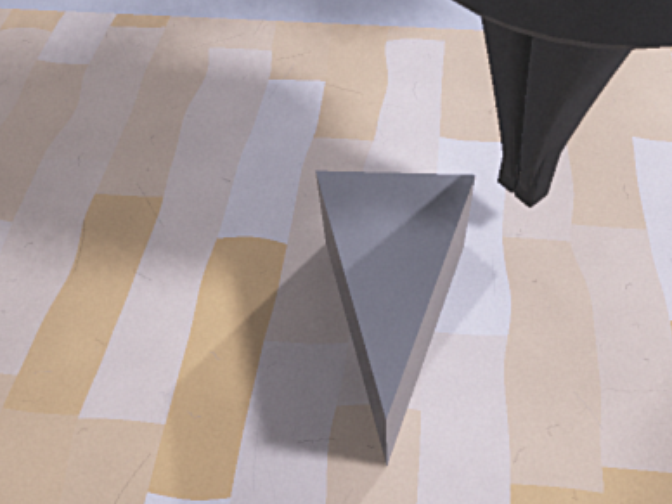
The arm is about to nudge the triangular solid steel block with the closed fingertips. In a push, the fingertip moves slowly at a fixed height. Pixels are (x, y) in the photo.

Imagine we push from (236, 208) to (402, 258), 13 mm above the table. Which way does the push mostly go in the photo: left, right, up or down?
right

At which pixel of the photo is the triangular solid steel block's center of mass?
(392, 278)

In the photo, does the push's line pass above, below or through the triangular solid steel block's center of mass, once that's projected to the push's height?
Above it

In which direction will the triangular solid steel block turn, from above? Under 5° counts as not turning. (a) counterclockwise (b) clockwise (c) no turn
b
